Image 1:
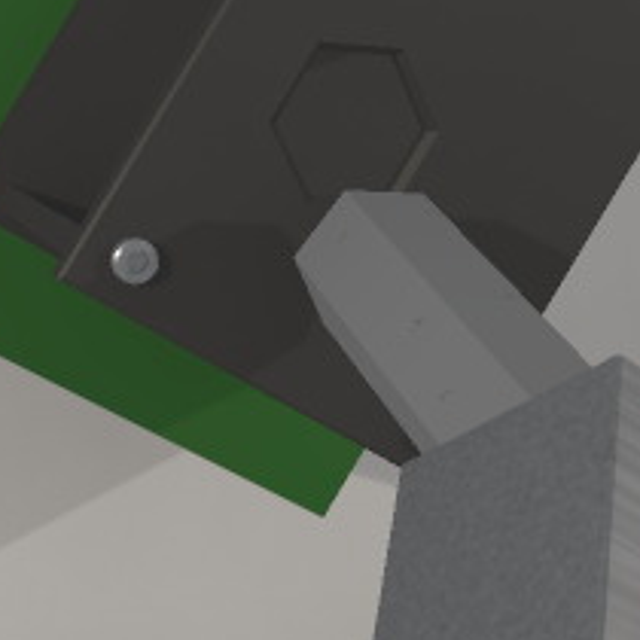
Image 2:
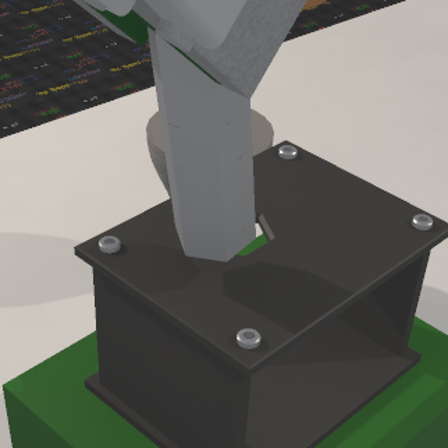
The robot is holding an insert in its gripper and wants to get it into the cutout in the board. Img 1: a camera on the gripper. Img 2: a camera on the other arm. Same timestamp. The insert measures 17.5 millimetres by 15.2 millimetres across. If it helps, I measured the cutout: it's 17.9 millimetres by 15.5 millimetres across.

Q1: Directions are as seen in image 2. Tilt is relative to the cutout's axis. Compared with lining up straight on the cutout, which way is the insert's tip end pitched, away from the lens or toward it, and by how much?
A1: Away from the lens, 12°

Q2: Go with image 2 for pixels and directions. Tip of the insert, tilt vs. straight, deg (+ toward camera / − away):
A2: -12°

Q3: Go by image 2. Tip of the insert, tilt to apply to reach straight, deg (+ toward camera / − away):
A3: 12°

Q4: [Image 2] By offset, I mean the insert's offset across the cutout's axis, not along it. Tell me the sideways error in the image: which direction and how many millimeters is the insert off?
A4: Left, 3.5 mm

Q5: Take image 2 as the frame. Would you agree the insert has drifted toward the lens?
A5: Yes

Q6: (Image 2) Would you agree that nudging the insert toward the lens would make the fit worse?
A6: Yes

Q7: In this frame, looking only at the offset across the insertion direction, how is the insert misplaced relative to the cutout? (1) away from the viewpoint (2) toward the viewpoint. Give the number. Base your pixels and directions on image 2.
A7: 2

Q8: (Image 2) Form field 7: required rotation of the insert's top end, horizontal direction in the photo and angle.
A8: Right, 5°

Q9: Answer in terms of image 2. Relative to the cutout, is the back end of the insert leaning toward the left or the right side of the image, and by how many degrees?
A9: Toward the left side, 5 degrees

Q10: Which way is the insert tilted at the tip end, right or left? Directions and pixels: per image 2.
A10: Right
